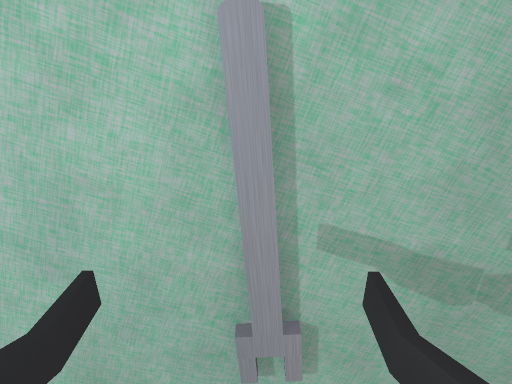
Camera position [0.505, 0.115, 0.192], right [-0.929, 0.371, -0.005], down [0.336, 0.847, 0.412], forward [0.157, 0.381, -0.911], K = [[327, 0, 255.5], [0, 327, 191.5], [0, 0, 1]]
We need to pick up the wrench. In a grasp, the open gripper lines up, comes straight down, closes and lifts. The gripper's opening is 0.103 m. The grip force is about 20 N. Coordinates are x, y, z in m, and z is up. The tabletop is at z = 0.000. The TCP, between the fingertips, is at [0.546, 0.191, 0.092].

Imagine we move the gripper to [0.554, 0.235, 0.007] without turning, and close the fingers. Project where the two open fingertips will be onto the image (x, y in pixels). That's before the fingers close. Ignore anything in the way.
[179, 254] and [331, 254]

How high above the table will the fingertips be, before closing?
0.007 m

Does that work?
Yes.
